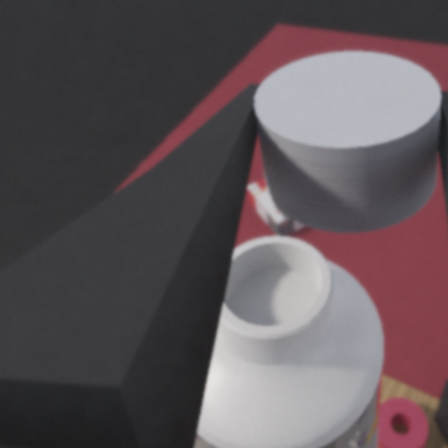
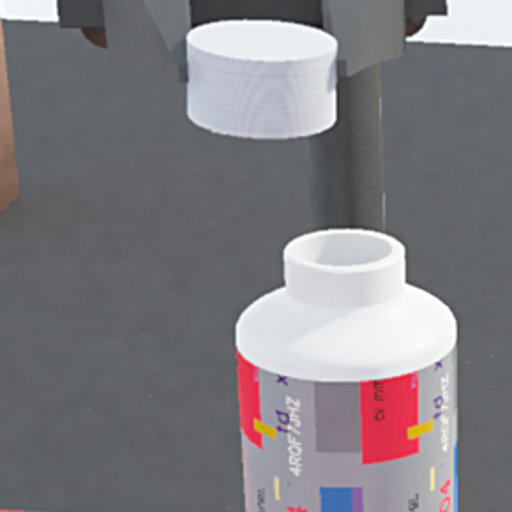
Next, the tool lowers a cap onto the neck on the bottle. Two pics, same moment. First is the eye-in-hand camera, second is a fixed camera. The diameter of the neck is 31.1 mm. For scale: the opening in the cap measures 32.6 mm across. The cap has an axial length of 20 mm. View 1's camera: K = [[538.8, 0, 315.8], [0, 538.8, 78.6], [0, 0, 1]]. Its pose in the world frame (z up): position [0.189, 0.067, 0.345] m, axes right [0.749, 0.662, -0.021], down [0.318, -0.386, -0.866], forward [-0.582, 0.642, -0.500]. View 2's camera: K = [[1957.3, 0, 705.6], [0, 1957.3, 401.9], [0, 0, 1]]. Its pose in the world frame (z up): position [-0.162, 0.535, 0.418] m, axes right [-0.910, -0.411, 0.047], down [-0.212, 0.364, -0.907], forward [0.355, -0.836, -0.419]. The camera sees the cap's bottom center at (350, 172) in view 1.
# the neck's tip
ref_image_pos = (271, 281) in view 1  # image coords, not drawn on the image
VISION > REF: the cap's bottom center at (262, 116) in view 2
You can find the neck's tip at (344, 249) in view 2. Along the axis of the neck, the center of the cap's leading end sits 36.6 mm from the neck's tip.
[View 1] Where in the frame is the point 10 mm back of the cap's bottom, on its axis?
(348, 133)

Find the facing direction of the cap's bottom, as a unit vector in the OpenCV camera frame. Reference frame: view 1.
[0.07, 0.87, 0.48]

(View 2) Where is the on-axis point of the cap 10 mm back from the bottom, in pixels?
(262, 78)

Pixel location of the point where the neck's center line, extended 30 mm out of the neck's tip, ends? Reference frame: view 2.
(340, 140)

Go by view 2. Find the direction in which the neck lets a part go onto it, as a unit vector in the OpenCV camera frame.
[-0.05, 0.91, 0.42]

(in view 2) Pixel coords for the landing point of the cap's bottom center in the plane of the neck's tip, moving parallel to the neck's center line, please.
(268, 251)

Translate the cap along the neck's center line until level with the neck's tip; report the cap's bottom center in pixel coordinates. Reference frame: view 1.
(348, 286)

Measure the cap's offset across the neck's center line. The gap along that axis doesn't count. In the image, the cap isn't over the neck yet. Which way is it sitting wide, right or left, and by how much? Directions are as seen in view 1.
Right, 19 mm

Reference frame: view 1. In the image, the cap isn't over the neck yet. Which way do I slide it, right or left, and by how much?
Left, 19 mm

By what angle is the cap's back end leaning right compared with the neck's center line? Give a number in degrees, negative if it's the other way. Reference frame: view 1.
-2.9

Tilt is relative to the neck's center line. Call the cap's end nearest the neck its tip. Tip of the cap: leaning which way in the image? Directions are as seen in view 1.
Right

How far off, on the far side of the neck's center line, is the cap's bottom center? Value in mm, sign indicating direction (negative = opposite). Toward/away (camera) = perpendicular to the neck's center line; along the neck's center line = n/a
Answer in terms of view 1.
-3

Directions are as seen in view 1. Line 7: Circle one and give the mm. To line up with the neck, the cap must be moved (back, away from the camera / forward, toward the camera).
Back, away from the camera, 3 mm

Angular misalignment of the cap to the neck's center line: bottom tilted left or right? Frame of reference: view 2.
Left

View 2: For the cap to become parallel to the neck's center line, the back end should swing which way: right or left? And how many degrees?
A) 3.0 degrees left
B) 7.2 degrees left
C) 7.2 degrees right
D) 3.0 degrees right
A
